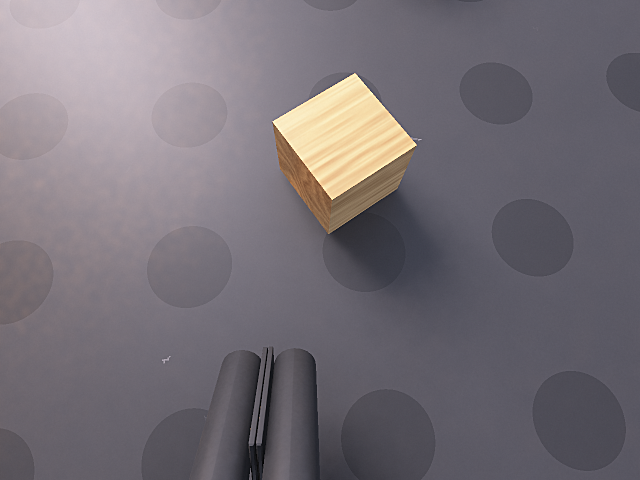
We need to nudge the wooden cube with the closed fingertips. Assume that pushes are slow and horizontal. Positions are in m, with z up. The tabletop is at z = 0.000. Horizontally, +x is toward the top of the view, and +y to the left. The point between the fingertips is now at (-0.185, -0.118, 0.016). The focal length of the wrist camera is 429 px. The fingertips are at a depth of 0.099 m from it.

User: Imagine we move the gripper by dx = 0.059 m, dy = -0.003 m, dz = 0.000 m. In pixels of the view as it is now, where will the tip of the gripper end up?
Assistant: (287, 137)

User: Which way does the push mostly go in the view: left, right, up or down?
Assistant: up

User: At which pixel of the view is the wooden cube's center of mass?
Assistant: (340, 158)

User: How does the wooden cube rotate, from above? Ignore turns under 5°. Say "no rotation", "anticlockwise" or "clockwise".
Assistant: clockwise

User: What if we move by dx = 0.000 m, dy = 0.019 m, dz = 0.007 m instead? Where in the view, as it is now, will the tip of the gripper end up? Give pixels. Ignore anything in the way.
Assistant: (178, 363)

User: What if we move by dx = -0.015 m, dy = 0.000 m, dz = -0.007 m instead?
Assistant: (270, 430)

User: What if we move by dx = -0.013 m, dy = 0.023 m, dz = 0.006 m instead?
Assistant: (155, 427)
